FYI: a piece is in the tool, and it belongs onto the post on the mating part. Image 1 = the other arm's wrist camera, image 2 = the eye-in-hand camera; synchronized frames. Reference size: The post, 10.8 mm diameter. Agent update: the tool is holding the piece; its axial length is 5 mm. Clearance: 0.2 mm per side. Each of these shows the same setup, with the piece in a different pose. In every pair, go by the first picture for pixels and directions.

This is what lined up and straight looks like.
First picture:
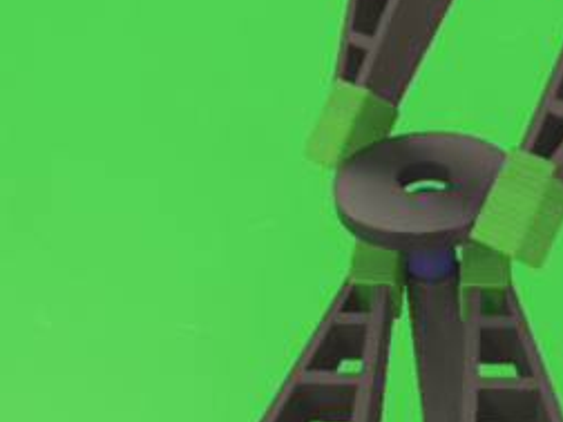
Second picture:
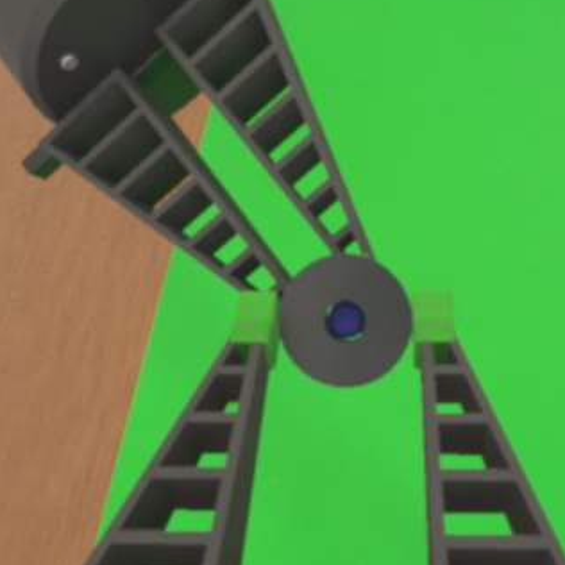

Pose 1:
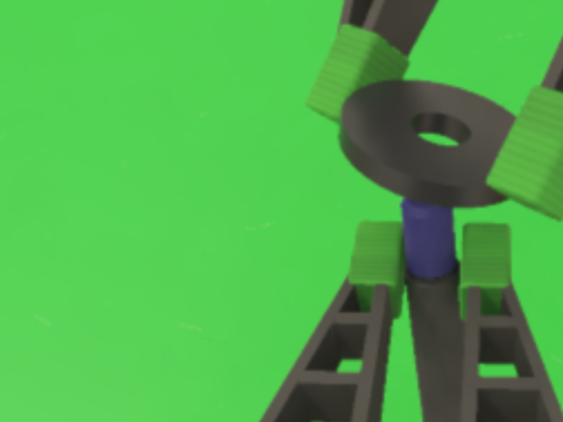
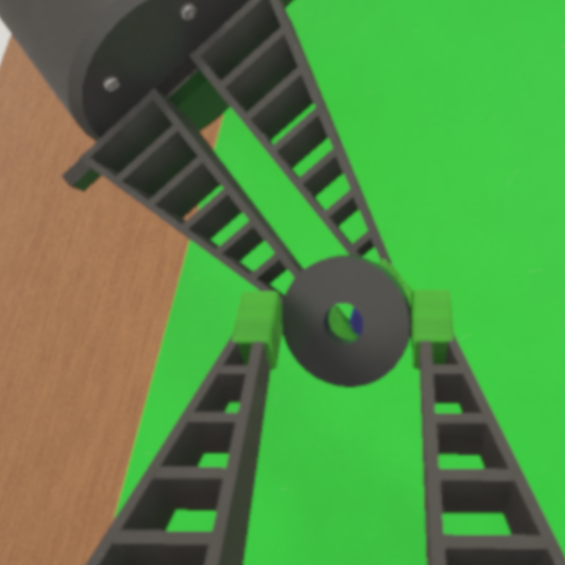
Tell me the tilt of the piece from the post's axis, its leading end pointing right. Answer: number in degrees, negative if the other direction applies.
-16
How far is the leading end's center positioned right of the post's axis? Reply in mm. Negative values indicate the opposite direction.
2.7
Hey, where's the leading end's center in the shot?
(436, 150)
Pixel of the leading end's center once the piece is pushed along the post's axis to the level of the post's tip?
(440, 207)
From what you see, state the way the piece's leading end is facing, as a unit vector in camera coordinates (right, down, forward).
[-0.22, 0.75, 0.62]
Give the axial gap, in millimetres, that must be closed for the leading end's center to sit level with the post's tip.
13.0 mm

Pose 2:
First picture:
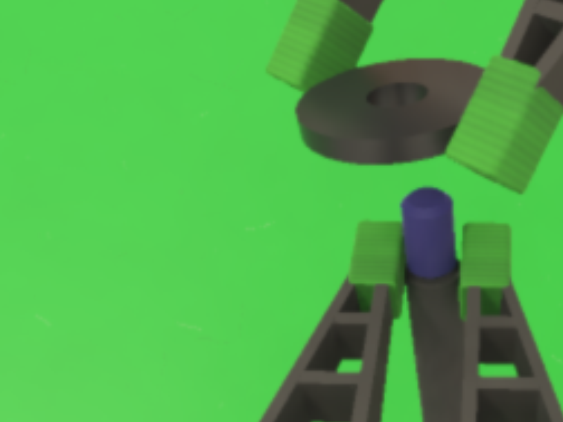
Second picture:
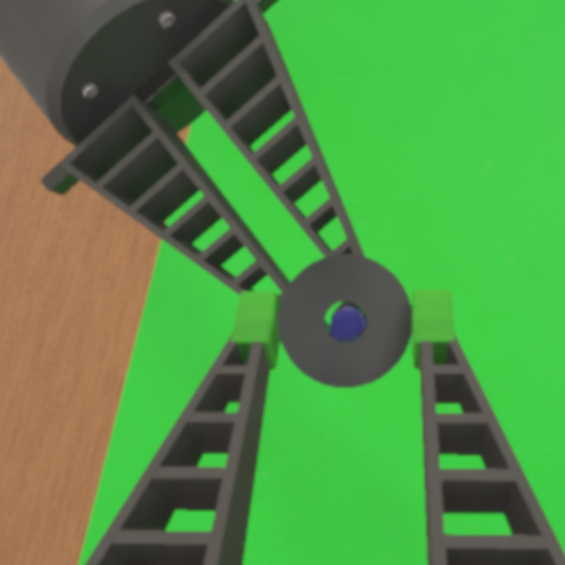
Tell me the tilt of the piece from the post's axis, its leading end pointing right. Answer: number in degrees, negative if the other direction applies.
2
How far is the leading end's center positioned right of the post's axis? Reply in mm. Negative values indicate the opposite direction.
-3.3
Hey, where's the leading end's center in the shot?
(400, 118)
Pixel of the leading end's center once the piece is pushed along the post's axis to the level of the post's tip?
(410, 205)
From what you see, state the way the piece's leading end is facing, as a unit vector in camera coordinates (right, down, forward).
[0.10, 0.81, 0.57]
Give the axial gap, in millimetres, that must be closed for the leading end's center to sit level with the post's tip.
19.2 mm

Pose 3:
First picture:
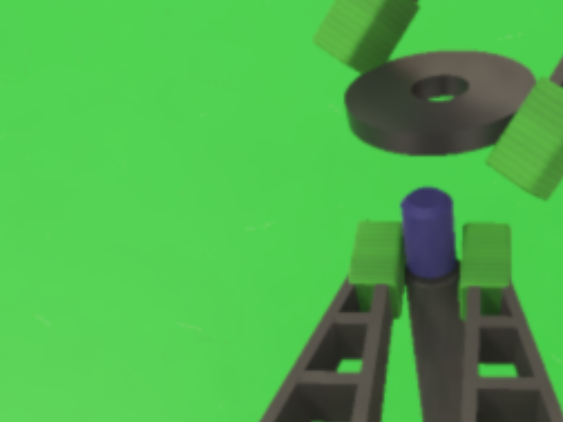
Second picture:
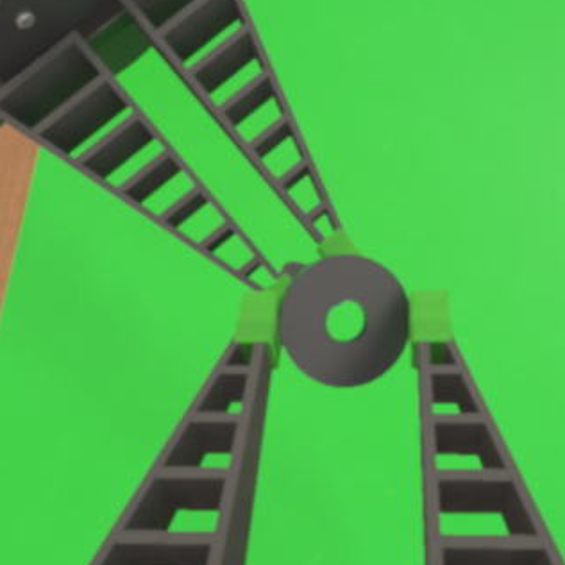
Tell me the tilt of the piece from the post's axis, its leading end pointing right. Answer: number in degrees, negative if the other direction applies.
1
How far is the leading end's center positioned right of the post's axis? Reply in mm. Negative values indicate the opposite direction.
4.5
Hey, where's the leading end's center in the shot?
(442, 110)
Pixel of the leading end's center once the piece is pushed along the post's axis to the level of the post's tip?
(446, 180)
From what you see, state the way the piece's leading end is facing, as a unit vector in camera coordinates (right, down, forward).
[0.07, 0.79, 0.61]
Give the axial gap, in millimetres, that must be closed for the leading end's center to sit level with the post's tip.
16.1 mm

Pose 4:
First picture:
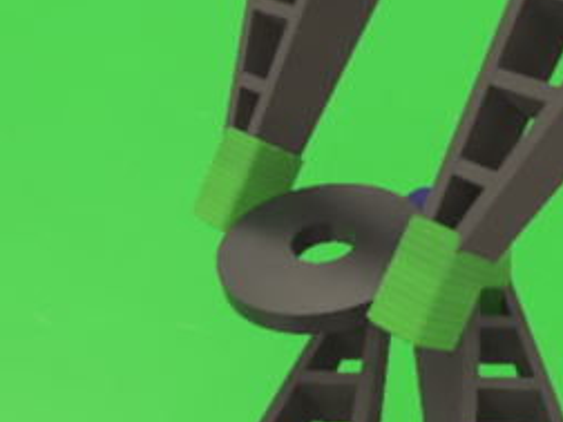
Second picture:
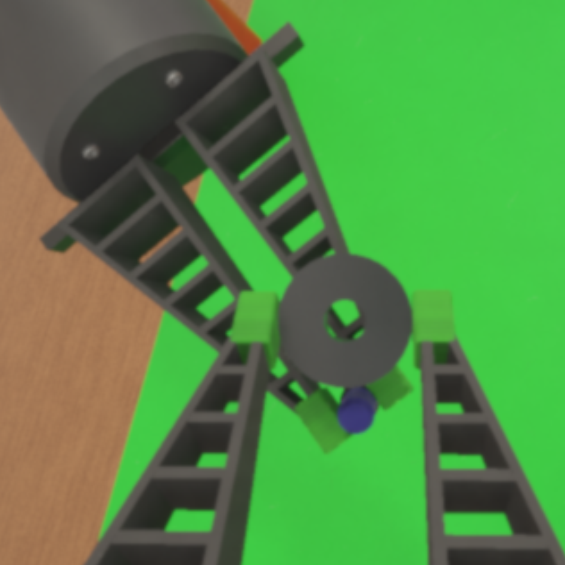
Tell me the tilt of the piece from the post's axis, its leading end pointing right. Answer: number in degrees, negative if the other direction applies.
0
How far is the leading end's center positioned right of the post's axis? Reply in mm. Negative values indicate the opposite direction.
-19.9
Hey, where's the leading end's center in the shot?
(327, 262)
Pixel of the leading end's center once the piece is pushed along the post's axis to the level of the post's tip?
(330, 273)
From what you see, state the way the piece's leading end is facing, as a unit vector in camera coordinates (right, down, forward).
[0.05, 0.77, 0.64]
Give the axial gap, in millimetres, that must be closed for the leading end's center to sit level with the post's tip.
2.6 mm

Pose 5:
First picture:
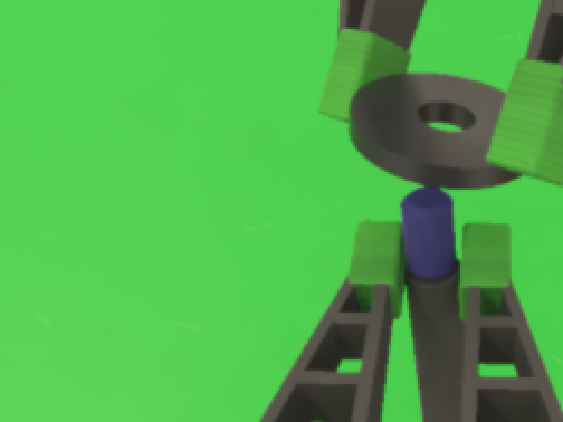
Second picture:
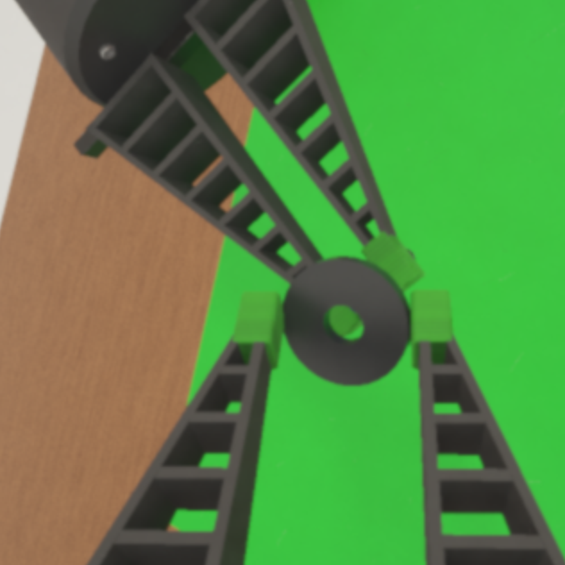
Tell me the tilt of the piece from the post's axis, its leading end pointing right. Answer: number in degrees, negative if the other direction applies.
-11
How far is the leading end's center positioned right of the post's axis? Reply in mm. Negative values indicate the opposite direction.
4.3
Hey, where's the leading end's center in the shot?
(443, 137)
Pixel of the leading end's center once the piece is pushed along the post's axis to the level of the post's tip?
(447, 190)
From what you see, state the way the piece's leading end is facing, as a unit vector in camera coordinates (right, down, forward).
[-0.15, 0.77, 0.62]
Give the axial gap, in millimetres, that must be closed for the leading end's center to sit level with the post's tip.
12.3 mm
